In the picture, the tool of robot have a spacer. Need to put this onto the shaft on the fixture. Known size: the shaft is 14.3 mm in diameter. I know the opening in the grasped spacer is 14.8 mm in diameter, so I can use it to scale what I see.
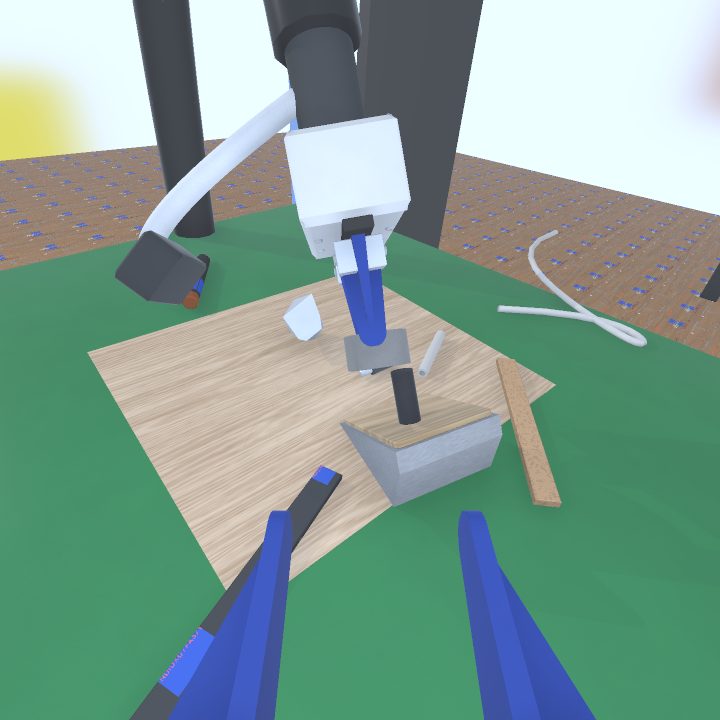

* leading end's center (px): (379, 367)
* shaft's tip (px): (401, 370)
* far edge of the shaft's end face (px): (400, 368)
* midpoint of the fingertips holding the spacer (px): (371, 344)
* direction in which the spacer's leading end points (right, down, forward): [0.14, 0.99, 0.00]
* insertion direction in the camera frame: [0.18, 0.97, 0.16]
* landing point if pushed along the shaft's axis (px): (380, 374)
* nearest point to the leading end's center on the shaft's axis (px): (400, 363)
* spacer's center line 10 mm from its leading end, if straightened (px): (376, 351)
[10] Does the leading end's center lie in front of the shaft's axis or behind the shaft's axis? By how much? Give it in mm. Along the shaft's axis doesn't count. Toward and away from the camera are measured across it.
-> Can't tell exactly from this view: probably between 10.0 mm in front and 4.0 mm behind. A closer look or another angle would help.
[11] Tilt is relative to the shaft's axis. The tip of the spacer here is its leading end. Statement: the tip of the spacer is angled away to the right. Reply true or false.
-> false
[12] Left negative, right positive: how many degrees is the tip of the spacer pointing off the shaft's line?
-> -2°
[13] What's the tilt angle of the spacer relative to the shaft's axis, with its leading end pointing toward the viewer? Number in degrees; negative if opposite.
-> 9
